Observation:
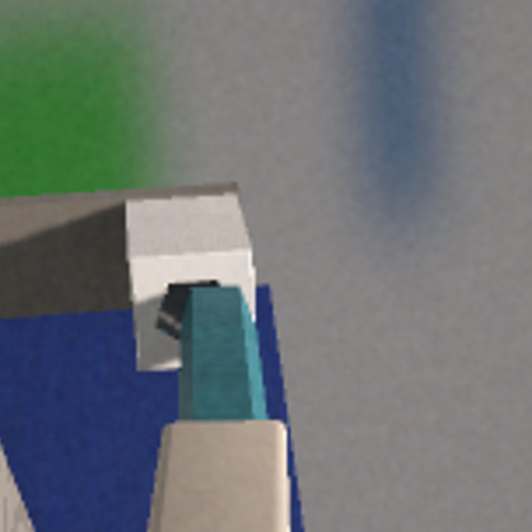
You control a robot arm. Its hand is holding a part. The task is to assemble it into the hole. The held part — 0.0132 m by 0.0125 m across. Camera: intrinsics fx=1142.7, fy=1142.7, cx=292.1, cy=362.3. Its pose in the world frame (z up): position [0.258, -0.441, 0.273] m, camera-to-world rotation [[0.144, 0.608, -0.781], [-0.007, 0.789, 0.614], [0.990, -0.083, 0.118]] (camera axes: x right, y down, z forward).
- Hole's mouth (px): (194, 312)
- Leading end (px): (217, 315)
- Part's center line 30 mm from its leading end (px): (222, 403)
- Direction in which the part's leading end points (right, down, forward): [-0.08, -0.47, 0.88]
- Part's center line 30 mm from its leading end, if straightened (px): (234, 403)
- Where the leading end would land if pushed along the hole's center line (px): (216, 311)
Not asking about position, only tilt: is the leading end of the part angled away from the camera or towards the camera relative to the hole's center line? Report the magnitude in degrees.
Away, 1 degree
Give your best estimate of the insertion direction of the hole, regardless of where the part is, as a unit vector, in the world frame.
[-0.99, 0.16, 0.00]
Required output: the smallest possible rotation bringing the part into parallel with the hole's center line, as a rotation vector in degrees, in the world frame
[-1, -3, 0]
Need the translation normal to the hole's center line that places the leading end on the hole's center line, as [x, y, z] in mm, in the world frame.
[0.0, 0.0, -3.8]
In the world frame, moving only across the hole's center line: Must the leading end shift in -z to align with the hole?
Yes
